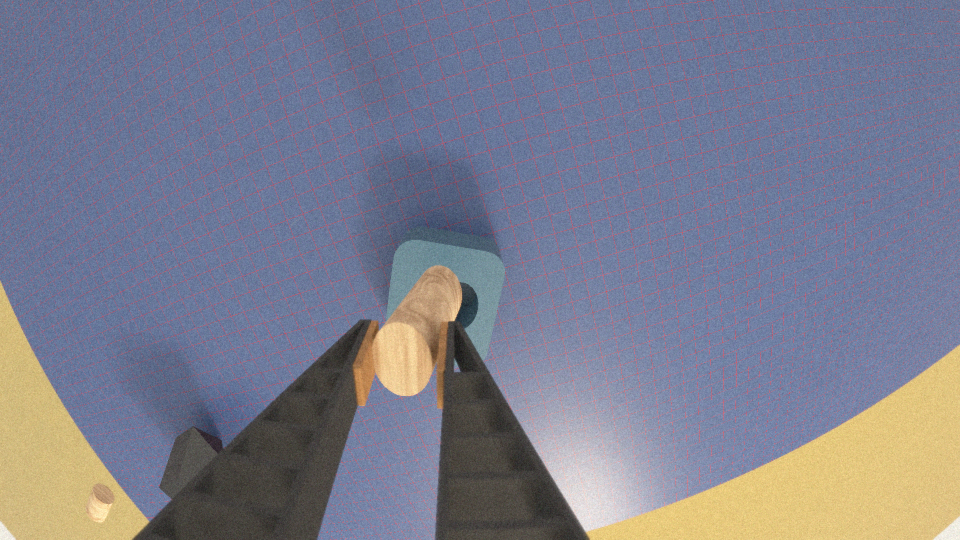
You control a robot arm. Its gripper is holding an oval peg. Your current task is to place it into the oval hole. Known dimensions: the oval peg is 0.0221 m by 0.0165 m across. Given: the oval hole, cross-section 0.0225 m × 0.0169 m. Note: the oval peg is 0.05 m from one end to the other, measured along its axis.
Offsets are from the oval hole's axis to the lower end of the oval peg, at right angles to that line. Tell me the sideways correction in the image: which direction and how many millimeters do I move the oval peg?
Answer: Right, 7.4 mm
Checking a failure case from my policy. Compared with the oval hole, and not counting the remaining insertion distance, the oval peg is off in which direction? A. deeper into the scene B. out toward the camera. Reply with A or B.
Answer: B
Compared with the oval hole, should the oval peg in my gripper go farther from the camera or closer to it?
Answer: It should go farther from the camera.
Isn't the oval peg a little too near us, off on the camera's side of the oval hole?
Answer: Yes
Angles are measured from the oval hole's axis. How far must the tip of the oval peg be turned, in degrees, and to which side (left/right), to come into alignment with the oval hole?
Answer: 9 degrees, left
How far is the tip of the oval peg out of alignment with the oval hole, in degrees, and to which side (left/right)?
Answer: 9 degrees, right
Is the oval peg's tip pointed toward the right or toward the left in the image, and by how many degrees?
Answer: Toward the right, 9°
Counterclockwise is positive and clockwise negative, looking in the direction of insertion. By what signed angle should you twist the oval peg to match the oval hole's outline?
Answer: -9°
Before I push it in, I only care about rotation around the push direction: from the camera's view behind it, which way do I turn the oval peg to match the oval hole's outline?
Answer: Clockwise
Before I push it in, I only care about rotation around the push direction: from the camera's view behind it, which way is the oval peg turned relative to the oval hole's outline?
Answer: Counterclockwise
